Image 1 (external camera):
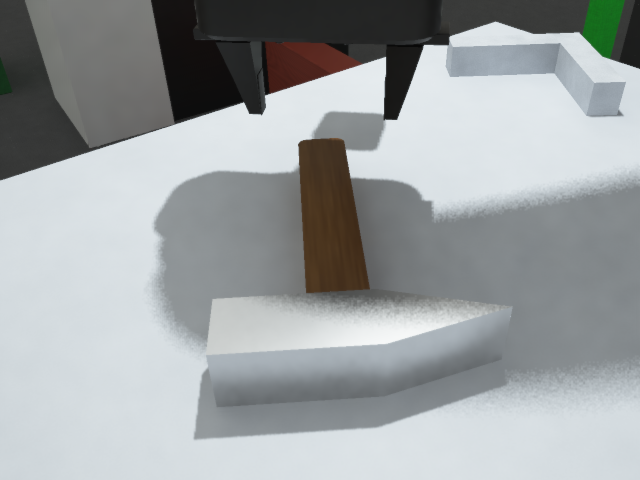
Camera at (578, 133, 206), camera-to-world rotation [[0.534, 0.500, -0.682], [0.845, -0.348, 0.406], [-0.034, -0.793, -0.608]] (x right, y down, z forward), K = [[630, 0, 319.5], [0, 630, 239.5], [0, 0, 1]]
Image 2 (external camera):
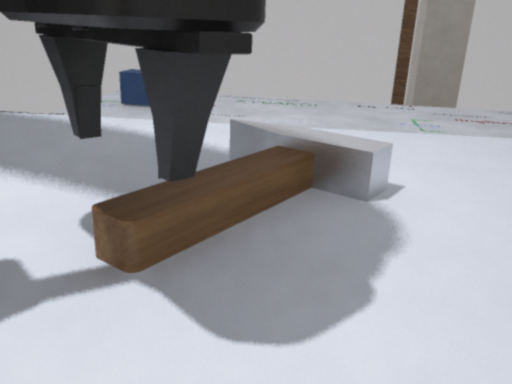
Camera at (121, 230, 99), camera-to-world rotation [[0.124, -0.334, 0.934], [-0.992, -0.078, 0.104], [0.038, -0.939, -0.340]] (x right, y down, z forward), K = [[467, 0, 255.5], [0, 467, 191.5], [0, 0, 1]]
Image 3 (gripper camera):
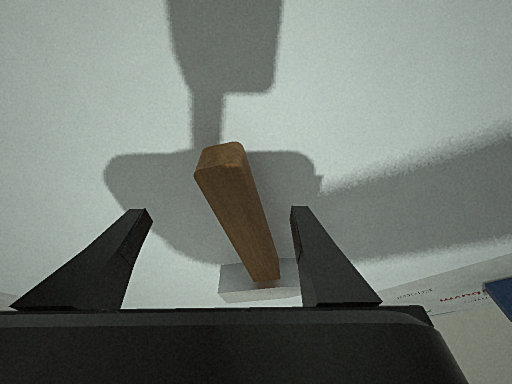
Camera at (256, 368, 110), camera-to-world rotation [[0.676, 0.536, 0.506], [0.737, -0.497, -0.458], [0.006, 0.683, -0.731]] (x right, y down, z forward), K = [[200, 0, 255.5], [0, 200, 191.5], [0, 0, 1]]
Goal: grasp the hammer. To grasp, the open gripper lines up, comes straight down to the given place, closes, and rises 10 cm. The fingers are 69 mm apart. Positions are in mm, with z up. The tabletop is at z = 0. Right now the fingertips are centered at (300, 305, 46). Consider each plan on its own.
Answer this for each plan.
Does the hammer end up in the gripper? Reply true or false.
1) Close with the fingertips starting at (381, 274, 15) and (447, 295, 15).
false
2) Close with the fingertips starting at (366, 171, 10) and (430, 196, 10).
false
